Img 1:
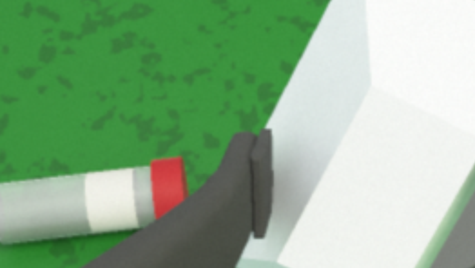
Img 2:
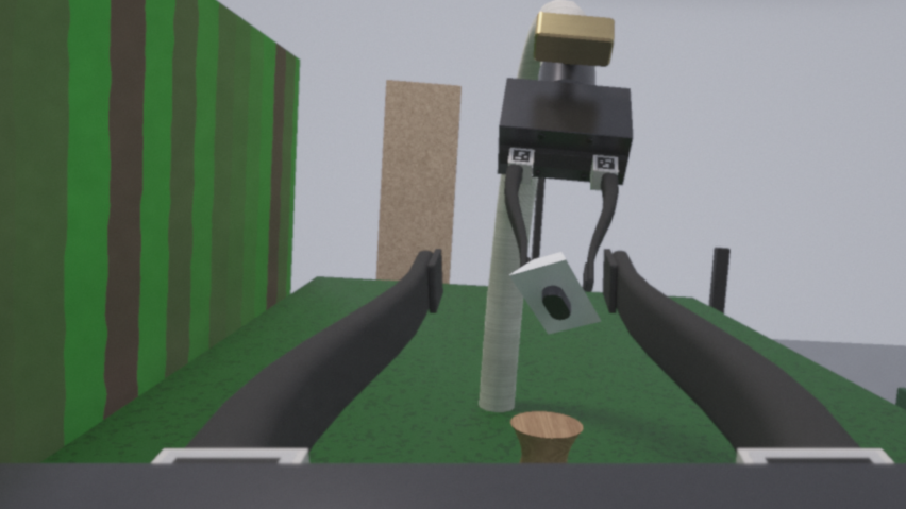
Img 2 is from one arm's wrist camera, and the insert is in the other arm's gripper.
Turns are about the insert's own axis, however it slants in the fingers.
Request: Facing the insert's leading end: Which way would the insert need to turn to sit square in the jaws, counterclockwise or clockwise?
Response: Clockwise

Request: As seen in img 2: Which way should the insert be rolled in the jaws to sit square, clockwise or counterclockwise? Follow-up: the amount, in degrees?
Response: 28° clockwise

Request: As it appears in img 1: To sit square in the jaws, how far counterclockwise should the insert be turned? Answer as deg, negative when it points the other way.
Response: 28

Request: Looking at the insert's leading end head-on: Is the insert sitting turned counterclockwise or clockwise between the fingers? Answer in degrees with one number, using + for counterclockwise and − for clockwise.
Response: 28

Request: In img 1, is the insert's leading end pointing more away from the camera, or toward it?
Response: Away
